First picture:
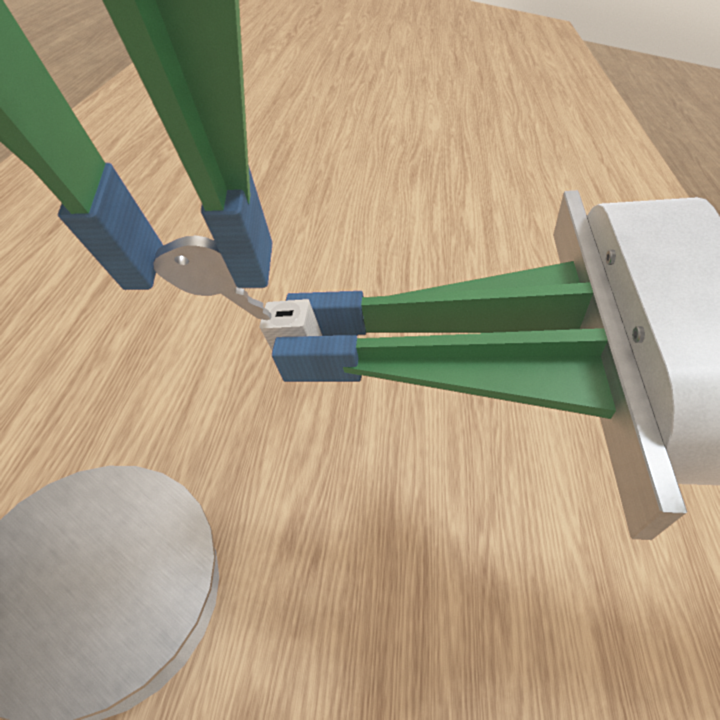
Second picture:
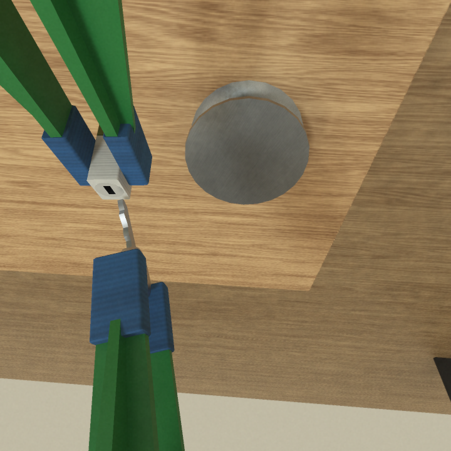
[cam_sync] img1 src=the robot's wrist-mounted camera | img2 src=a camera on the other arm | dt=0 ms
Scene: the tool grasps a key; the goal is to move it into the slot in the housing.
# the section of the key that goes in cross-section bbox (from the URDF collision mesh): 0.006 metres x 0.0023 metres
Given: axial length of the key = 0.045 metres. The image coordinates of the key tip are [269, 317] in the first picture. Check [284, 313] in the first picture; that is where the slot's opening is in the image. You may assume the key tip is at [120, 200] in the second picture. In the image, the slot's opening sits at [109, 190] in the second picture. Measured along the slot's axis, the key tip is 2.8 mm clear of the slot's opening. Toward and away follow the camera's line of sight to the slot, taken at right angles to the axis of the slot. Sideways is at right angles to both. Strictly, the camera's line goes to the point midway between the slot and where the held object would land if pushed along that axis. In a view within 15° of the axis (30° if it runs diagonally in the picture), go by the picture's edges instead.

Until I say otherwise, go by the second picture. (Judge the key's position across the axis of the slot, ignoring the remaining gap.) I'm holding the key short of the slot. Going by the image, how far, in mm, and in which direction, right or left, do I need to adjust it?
5.2 mm, left
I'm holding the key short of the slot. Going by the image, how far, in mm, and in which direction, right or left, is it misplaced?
5.2 mm, right
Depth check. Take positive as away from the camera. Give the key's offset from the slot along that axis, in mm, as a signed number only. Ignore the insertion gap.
+2.1
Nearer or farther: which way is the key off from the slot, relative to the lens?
Farther
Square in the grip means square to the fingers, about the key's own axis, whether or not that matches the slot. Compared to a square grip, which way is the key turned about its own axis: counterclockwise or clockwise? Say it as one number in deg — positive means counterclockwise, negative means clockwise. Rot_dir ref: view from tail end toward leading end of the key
3
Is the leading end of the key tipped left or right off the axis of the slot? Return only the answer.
Left
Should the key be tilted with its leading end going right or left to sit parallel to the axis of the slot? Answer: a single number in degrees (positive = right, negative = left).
20
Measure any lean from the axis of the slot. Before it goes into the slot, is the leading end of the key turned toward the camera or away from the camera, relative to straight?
toward
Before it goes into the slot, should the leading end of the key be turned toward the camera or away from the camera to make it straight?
away
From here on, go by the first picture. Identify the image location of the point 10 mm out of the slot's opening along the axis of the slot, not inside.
[275, 293]
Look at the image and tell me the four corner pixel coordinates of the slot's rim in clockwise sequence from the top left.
[276, 311], [293, 310], [292, 316], [274, 317]
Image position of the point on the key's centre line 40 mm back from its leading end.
[183, 256]
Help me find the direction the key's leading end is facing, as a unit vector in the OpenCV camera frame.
[0.46, 0.35, 0.82]
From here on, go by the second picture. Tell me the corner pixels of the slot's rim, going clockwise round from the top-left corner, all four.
[102, 186], [110, 186], [115, 194], [109, 194]
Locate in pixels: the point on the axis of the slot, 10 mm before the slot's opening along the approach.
[105, 210]
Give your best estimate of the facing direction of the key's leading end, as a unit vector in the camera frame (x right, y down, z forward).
[-0.25, -0.96, 0.13]
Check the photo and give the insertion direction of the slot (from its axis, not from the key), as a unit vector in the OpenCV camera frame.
[0.00, -0.92, 0.40]
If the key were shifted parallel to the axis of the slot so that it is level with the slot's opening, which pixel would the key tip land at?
[121, 194]
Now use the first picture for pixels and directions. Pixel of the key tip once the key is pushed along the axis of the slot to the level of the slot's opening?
[271, 322]
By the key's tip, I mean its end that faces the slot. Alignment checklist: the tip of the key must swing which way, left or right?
left
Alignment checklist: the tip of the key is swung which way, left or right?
right
